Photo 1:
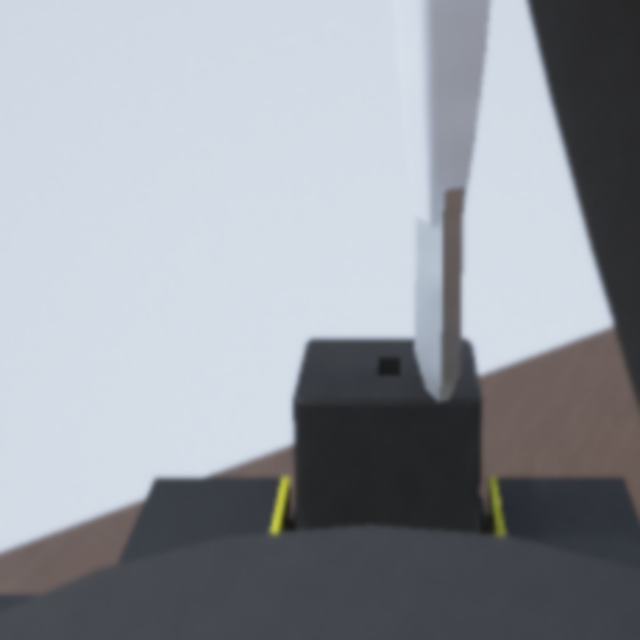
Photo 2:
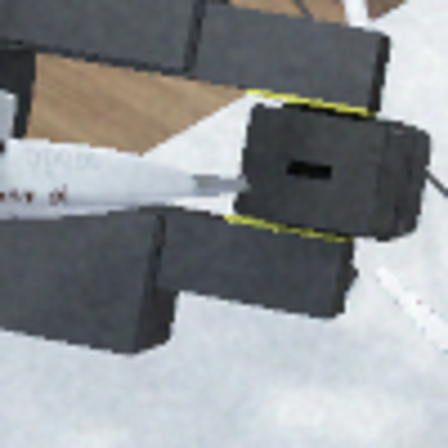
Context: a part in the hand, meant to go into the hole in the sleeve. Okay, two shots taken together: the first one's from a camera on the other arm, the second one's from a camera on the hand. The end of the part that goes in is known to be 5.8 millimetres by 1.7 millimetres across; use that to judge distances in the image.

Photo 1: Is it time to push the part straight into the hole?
No. Tilt the part's rear end 6° further from the camera, pivoting on its tip. Twist it 21° clockwise, as seen from its rear end. Shift the part 4.3 mm to the left and 9.6 mm further from the camera. Then guide it straight in.
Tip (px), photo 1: (437, 394)
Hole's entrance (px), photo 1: (388, 365)
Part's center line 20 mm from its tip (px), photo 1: (439, 159)
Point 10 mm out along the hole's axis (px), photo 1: (387, 257)
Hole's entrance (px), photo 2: (309, 170)
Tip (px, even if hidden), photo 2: (237, 187)
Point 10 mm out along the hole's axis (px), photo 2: (289, 169)
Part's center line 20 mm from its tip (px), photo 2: (166, 185)
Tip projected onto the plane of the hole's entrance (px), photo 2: (238, 187)
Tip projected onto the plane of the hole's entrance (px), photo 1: (437, 398)
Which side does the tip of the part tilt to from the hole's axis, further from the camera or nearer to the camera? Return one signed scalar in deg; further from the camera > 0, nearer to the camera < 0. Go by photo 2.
-6
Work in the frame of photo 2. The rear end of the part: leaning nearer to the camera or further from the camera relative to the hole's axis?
Further
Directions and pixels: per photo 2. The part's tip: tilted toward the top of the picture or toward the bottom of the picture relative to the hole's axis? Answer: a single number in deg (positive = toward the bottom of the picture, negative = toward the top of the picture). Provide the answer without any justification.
+1
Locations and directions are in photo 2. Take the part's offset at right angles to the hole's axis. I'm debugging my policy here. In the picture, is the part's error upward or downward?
Downward
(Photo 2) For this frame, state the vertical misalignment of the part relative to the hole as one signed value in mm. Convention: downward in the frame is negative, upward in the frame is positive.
-2.6 mm
